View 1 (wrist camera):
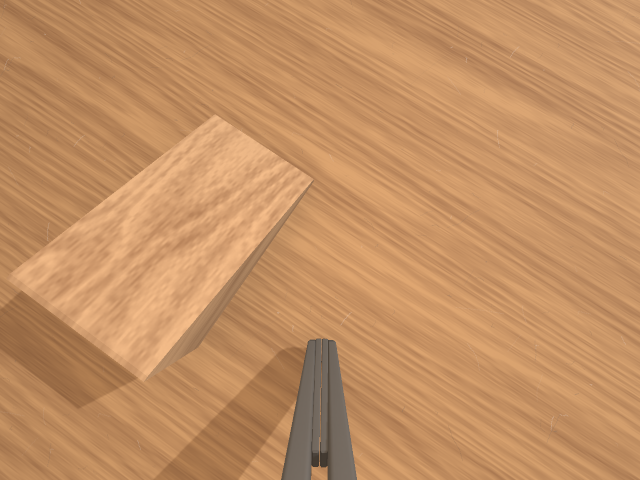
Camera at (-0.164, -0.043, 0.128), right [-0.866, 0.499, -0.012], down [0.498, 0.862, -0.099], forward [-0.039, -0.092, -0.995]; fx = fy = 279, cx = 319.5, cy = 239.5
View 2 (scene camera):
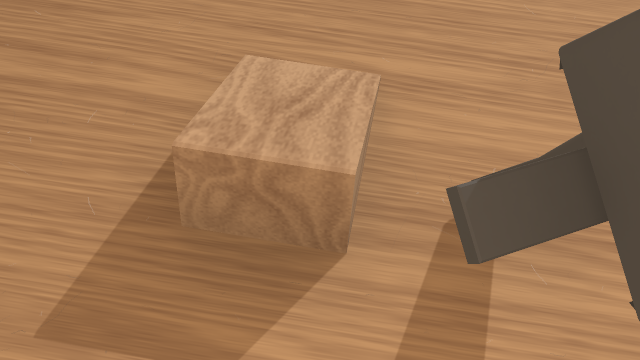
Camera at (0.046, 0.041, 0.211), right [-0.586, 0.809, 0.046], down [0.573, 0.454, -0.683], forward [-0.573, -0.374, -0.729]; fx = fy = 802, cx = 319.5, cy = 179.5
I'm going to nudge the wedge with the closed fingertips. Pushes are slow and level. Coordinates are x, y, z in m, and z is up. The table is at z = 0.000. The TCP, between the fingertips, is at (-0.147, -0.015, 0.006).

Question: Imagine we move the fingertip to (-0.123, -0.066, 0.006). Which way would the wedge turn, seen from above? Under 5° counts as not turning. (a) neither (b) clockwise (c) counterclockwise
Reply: a

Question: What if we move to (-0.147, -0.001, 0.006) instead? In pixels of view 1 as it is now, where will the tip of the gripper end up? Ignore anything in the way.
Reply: (337, 375)
